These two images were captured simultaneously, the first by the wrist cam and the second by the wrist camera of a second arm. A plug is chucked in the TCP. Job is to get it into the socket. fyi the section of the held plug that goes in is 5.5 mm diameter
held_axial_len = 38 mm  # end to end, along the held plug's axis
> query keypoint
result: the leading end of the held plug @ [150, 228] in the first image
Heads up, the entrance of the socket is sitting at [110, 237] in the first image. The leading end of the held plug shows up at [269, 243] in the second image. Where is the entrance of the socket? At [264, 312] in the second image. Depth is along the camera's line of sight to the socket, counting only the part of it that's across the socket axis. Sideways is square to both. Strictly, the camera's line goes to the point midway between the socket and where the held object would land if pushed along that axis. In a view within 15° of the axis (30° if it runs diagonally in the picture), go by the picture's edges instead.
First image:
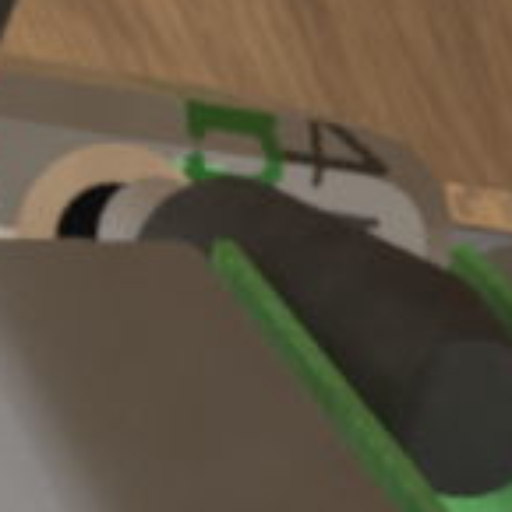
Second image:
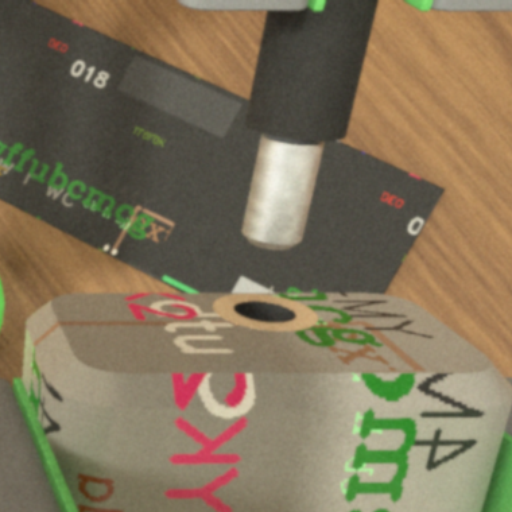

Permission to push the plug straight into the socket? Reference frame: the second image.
No. Tilt the plug's tail end 2 deg left, pivoting on its tip. Shift the plug 0.6 mm right and 1.4 mm toward the camera. Then guide it straight in.
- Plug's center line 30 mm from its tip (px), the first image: [388, 370]
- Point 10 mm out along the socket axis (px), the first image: [163, 272]
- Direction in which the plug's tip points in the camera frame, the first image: [-0.08, -0.15, 0.99]
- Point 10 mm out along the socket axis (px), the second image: [281, 212]
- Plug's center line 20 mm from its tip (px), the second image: [316, 28]
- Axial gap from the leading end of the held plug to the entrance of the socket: 6.5 mm
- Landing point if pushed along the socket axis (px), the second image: [259, 306]
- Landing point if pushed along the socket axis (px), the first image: [116, 208]
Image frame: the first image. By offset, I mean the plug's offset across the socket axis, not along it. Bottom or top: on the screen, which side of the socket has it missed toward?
top
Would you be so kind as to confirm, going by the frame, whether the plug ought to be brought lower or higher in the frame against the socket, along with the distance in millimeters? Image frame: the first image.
Lower, 1.5 mm
